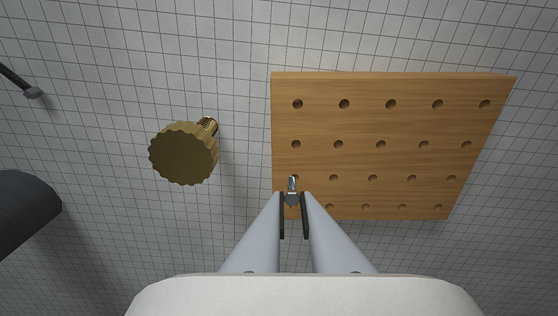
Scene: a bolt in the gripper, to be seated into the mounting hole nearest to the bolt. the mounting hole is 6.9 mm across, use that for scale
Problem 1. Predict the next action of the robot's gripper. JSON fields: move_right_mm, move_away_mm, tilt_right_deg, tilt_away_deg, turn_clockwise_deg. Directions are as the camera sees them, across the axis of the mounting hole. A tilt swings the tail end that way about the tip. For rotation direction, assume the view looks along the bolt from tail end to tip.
{"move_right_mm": 2.2, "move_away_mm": 5.2, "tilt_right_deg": 2, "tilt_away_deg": 10, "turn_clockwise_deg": 0}
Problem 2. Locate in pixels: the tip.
x=291, y=179
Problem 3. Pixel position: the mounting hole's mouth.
x=294, y=177
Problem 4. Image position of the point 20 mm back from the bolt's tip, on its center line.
x=291, y=192
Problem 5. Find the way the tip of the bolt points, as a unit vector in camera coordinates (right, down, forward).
[0.05, -0.33, 0.94]
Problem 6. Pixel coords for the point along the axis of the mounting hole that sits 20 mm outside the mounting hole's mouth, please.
x=296, y=193
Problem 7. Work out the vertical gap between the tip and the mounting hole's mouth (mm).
10 mm
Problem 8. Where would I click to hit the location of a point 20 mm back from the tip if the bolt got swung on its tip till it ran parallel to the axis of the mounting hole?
x=293, y=196
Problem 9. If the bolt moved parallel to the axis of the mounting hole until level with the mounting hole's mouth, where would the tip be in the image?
x=291, y=172
